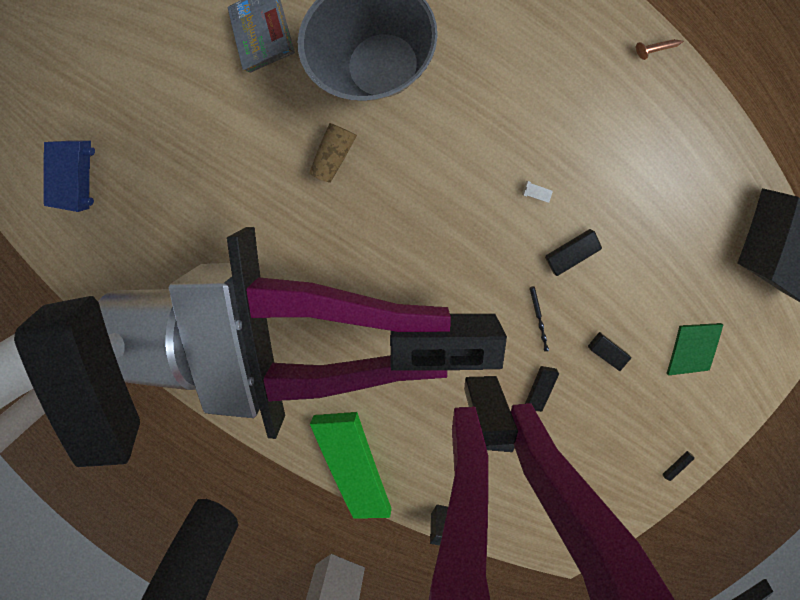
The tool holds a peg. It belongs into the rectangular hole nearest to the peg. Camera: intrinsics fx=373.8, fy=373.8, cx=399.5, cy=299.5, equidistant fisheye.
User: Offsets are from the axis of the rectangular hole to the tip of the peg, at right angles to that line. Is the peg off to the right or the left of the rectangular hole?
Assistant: It's off to the right.
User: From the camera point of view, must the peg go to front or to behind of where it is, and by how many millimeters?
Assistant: To front, 2.1 mm
